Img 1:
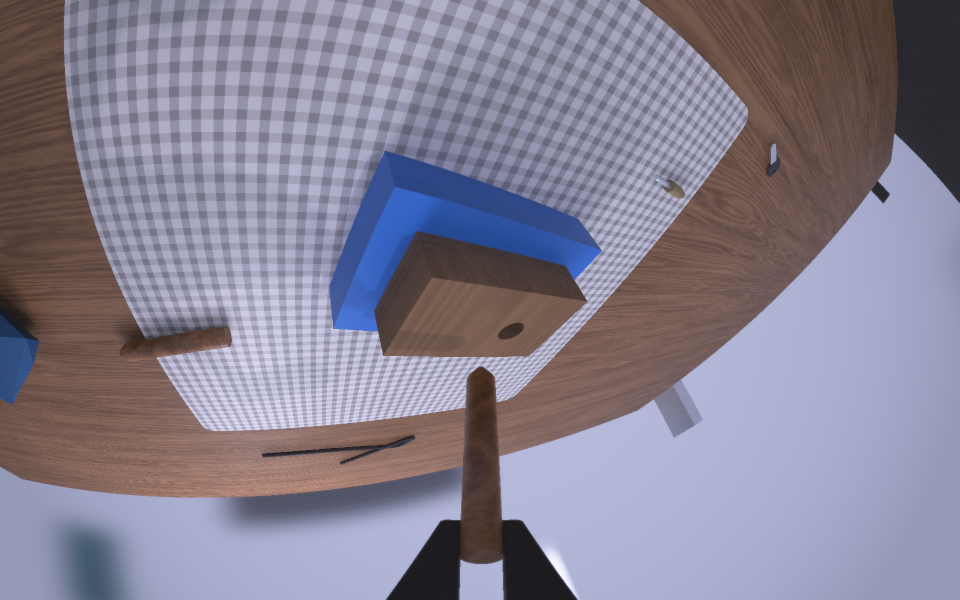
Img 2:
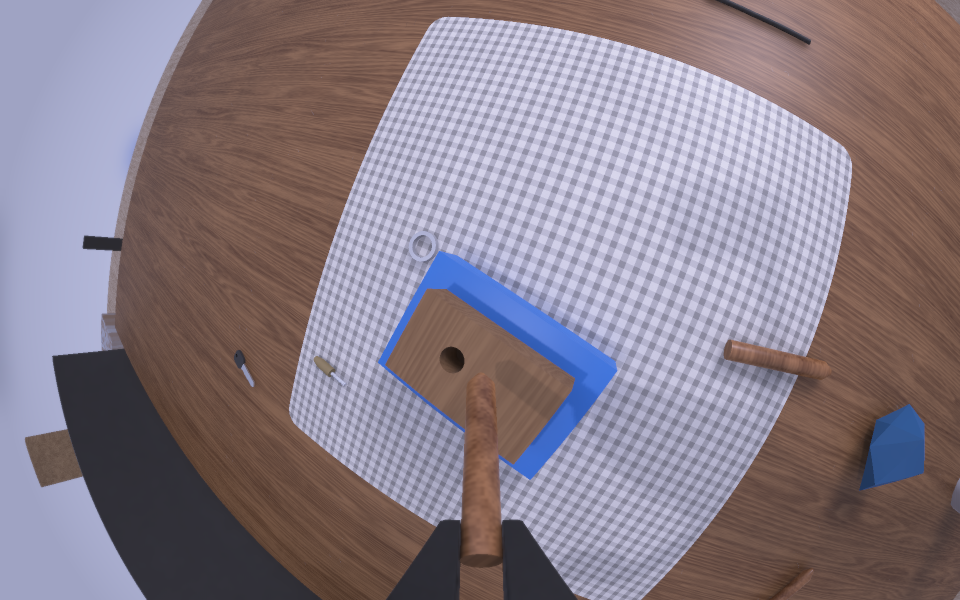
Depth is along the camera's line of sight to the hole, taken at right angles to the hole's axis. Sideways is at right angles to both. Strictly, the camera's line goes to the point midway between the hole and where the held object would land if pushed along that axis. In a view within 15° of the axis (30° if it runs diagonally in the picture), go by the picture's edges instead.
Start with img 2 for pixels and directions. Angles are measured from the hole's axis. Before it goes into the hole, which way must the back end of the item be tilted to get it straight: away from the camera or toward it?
The back end must be tilted 2° away from the camera.
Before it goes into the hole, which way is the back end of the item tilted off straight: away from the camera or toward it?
The back end is tilted 2° toward the camera.
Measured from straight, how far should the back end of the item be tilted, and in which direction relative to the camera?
2°, away from the camera
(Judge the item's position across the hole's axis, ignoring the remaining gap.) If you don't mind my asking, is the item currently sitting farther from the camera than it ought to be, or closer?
closer
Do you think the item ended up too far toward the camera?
Yes
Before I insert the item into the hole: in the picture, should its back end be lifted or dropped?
Lifted
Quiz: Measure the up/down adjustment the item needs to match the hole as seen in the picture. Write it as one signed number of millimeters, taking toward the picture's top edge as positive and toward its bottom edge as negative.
+14.3 mm
